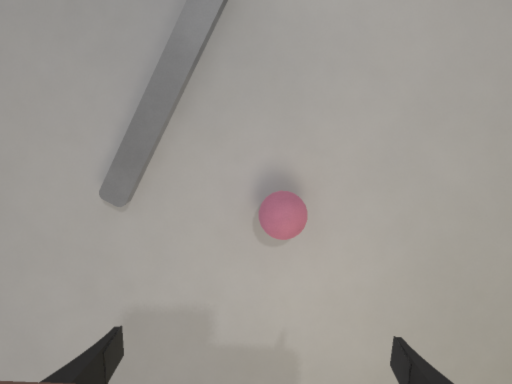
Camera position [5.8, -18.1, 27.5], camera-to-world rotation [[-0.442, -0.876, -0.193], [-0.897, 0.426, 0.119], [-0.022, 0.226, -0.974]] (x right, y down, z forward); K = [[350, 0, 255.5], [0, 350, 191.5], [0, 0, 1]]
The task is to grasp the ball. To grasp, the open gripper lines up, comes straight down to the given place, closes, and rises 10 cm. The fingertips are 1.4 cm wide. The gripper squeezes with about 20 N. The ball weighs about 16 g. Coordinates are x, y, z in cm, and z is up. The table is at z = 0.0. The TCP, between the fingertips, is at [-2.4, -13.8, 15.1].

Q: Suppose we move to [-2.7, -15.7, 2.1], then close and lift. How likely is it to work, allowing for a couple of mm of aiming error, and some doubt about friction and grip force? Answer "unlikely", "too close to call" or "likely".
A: likely

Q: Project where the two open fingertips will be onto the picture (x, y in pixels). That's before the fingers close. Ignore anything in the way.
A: [213, 225] and [355, 230]

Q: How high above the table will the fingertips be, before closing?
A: 2.1 cm

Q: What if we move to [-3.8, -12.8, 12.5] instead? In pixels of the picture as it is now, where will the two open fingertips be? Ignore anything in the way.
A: [140, 336] and [363, 345]
